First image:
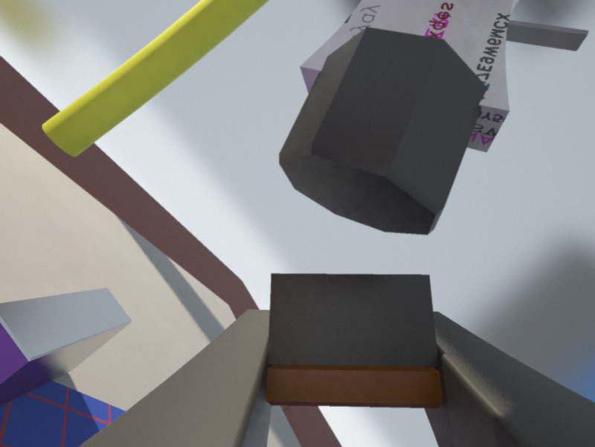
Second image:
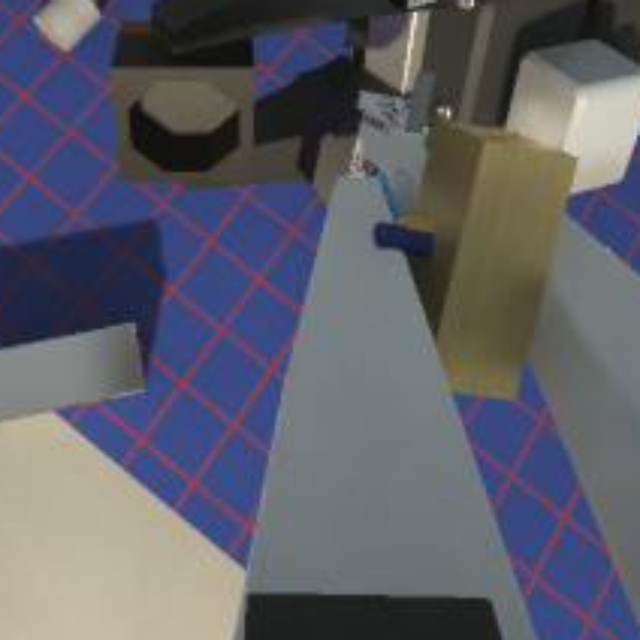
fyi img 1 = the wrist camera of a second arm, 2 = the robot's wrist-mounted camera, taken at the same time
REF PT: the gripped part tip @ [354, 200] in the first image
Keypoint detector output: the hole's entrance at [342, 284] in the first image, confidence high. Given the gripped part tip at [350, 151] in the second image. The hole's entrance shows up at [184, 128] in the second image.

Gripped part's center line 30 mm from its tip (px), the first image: [424, 37]
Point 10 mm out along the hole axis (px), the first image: [341, 244]
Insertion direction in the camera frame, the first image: [-0.01, 0.95, -0.30]
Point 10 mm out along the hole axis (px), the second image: [182, 154]
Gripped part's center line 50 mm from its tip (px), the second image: [432, 219]
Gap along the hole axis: 7.4 mm
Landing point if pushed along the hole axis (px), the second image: [345, 133]
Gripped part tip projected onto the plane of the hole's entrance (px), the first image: [356, 248]

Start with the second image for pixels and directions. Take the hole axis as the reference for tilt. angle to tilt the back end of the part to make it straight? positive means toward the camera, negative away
-23°

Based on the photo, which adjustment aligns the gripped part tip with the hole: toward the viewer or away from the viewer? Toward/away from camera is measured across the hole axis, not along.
Toward

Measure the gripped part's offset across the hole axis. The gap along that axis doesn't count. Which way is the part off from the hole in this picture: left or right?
right

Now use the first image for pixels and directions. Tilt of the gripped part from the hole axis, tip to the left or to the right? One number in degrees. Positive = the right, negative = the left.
-24

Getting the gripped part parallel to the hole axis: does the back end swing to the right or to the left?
Left
